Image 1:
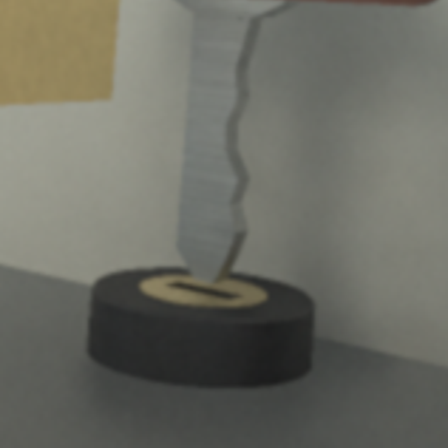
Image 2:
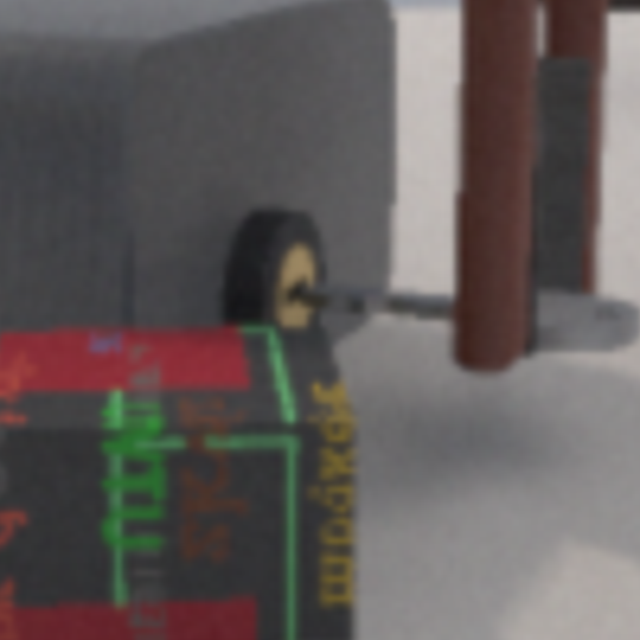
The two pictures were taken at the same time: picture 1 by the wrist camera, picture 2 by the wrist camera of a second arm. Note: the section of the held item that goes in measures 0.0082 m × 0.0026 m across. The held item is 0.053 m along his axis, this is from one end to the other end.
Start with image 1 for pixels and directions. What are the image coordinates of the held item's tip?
(210, 280)
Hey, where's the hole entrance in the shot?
(203, 290)
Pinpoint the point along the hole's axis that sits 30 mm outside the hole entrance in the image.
(223, 20)
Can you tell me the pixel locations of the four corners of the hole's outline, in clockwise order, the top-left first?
(162, 285), (178, 281), (245, 296), (229, 300)
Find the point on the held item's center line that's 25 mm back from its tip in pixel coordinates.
(226, 54)
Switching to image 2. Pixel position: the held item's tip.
(302, 295)
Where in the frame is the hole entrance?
(296, 291)
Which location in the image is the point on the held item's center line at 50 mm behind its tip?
(615, 327)
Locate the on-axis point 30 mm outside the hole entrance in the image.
(479, 309)
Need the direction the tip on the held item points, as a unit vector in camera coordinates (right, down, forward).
[-0.95, -0.08, 0.31]
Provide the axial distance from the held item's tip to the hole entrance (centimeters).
0.1 cm
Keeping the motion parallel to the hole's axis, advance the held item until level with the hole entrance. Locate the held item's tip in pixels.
(294, 294)
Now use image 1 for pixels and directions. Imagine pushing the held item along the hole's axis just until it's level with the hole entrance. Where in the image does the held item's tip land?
(209, 291)
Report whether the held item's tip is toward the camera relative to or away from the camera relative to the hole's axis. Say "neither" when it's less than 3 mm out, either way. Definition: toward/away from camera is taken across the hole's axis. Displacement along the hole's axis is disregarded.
neither
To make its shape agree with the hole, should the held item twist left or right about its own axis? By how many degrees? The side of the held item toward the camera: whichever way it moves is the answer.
right, 2°
